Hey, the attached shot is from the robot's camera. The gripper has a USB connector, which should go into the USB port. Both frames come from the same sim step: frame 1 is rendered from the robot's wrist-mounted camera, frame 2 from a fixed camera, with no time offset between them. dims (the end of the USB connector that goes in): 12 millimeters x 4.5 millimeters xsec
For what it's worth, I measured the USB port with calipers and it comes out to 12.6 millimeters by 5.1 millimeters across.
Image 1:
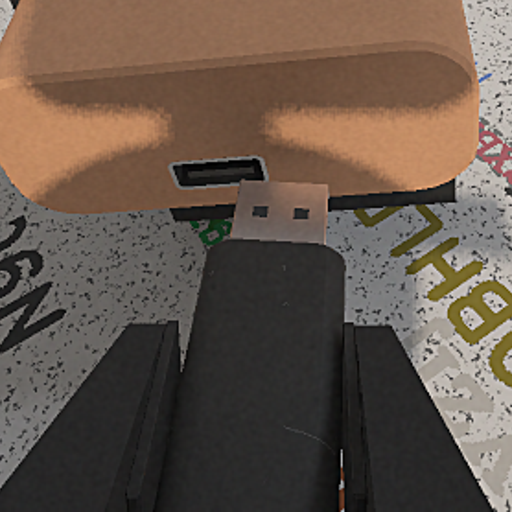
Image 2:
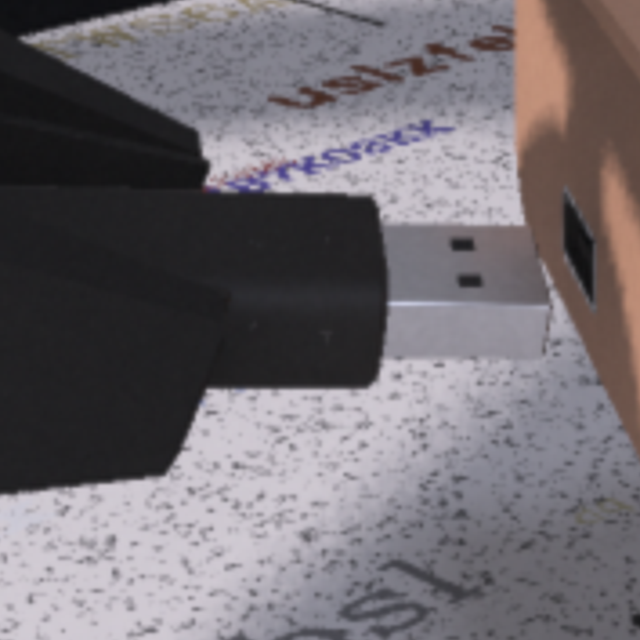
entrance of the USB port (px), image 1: (219, 172)
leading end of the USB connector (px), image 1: (284, 192)
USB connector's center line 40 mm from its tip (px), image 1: (248, 501)
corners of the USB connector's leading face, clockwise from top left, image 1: (240, 178), (329, 183), (327, 206), (241, 201)
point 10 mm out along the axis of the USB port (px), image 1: (211, 231)
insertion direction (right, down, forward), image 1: [0.01, -0.69, 0.73]
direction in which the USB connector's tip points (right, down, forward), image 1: [0.05, -0.60, 0.80]
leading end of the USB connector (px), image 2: (538, 290)
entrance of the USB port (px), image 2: (579, 248)
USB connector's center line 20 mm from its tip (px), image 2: (263, 287)
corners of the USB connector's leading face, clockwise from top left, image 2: (532, 224), (553, 305), (544, 360), (524, 276)
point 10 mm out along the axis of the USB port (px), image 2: (452, 260)
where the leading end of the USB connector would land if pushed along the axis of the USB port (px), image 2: (604, 283)
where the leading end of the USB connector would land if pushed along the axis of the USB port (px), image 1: (285, 163)
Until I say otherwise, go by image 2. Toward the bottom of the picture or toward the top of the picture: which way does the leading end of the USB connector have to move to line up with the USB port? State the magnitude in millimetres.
up, 2.9 mm
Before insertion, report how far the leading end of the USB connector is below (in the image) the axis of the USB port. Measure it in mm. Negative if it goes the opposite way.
2.9
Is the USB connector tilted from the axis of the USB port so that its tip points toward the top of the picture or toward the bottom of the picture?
down
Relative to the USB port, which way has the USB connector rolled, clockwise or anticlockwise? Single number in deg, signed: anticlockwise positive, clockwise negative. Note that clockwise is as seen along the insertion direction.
-9
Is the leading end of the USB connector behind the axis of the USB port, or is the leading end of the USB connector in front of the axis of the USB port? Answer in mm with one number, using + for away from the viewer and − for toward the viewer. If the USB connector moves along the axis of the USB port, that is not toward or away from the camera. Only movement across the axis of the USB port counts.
-9.4
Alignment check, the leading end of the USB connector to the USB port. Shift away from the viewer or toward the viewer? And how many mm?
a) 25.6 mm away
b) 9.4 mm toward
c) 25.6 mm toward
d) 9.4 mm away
d
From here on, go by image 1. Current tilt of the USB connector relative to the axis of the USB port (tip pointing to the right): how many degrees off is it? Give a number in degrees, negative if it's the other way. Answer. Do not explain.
3
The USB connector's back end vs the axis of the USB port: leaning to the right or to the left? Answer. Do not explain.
left
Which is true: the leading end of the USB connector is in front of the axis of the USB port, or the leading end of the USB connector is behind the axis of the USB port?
in front
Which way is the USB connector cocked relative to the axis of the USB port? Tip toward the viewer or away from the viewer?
away
